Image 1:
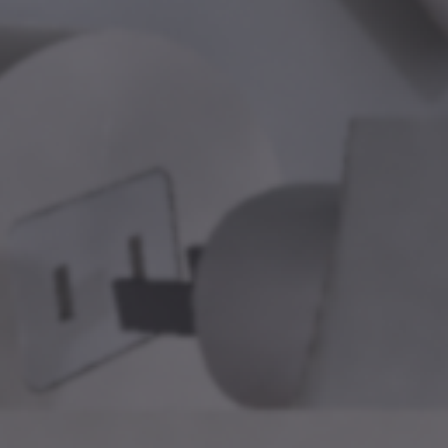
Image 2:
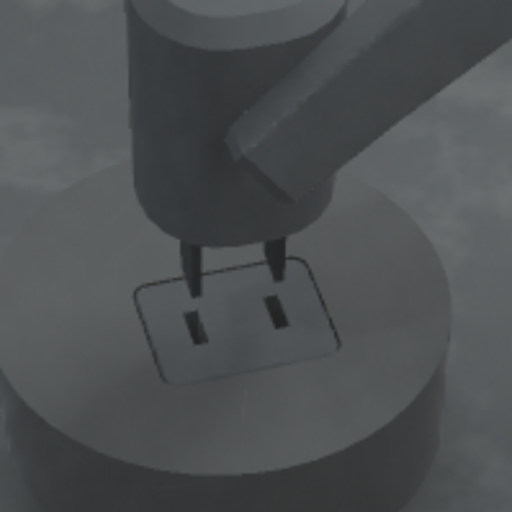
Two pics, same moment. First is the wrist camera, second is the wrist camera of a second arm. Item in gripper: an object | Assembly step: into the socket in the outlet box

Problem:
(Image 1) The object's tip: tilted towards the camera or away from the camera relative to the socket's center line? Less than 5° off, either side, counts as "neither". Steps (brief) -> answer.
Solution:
Tip at [155, 286]
20 mm back along its center line: [275, 294]
If it were straight, that would be at [278, 314]
The difference has a component of 6.5 px towards the camera
At about 5.48 px/mm, that's 6.5 / 5.48 = 1.2 mm
Its back end leans asin(1.2 / 20) = 3° that way, so its tip points away from the camera
So: neither

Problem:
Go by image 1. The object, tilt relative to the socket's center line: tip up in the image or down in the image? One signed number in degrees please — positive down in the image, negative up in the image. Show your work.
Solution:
Tip at [155, 286]
20 mm back along its center line: [275, 294]
If it were straight, that would be at [278, 314]
The difference has a component of 18.6 px up in the image
At about 8.73 px/mm, that's 18.6 / 8.73 = 2.1 mm
Its back end leans asin(2.1 / 20) = 6° that way, so its tip points down in the image
So: 6

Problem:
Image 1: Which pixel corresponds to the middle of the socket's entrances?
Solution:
[101, 277]

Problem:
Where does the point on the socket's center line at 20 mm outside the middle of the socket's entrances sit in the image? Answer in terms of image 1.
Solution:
[217, 302]

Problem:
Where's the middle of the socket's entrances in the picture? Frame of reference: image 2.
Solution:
[236, 319]

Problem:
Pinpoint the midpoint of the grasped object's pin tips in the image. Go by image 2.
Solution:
[232, 275]

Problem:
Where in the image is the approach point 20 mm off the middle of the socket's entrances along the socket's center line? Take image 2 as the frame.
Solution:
[232, 219]

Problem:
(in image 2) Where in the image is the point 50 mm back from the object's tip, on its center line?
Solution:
[236, 21]

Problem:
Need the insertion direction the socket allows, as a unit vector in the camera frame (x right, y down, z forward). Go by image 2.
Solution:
[-0.04, 0.57, 0.82]

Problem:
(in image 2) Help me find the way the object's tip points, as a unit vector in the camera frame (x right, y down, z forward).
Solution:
[-0.08, 0.47, 0.88]

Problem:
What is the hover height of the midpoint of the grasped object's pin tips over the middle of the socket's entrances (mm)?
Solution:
9.4 mm

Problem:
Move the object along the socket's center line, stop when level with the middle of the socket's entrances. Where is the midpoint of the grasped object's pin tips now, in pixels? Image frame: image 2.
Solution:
[234, 320]

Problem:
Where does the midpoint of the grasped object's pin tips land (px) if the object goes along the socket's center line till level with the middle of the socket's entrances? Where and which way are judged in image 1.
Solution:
[103, 275]
